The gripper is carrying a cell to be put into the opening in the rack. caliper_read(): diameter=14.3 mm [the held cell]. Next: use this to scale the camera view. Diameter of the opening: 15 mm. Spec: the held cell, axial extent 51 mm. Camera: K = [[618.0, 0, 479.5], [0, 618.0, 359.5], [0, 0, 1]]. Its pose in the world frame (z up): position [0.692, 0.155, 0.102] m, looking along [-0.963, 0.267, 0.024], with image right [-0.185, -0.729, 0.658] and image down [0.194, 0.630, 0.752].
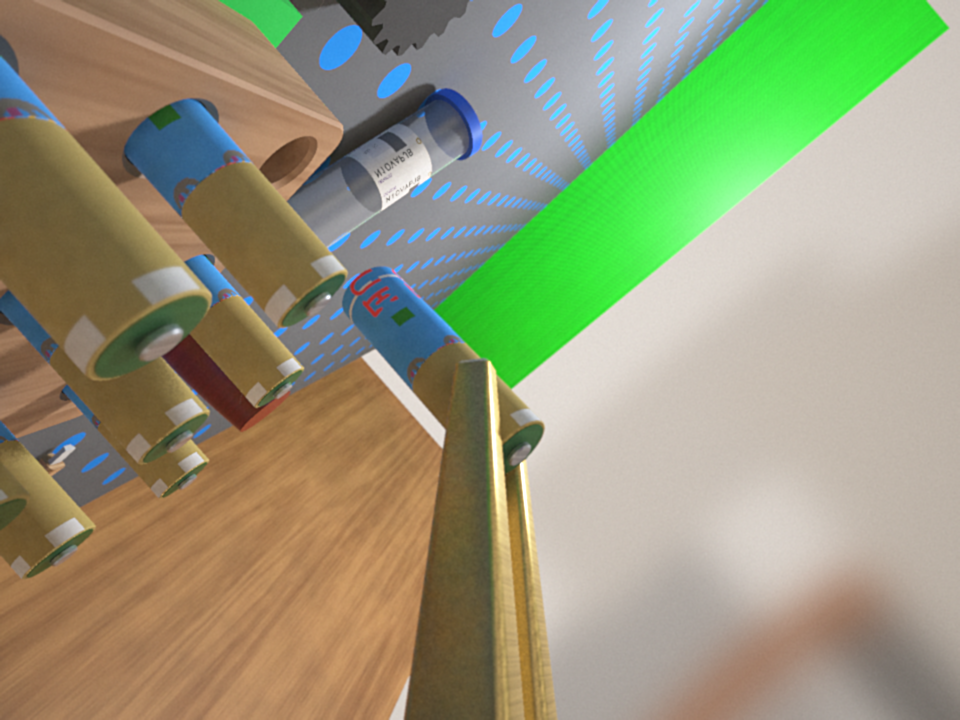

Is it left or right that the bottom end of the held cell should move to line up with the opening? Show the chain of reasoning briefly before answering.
Tip at (370, 292), opening at (286, 165)
Gap along the axis ≈ 33.0 mm
Pushed straight in, it lands at (269, 178)
Its miss has a component of 21.1 px left
Scale that way ≈ 4.58 px/mm
Offset = 21.1 / 4.58 = 4.6 mm
Answer: right
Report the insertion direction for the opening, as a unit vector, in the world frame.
[0.00, 0.00, -1.00]
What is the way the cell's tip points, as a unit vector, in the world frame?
[-0.48, 0.18, -0.86]
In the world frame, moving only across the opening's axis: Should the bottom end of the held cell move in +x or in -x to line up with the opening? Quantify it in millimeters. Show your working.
Move right ≈ 4.6 mm, along [-0.31, -0.95, 0.00]
Move away from the camera ≈ 0.4 mm, along [-0.95, 0.31, 0.00]
x: 4.6 × -0.31 + 0.4 × -0.95 = -1.8 mm
Answer: -x, 1.8 mm
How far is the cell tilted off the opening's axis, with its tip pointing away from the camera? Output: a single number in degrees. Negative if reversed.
+31
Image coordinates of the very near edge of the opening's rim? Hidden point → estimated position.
(276, 153)
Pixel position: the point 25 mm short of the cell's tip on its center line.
(436, 364)
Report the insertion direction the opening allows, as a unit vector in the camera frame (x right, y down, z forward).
[-0.66, -0.75, -0.02]
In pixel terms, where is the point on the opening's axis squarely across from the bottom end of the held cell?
(386, 279)
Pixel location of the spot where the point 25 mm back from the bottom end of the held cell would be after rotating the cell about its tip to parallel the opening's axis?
(445, 378)
